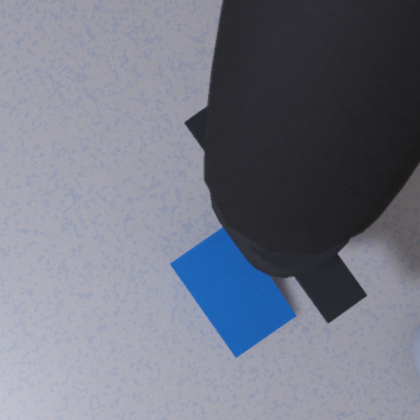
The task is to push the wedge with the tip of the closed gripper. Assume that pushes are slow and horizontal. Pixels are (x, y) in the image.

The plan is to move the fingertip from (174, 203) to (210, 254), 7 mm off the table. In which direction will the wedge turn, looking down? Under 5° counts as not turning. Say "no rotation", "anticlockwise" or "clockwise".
no rotation
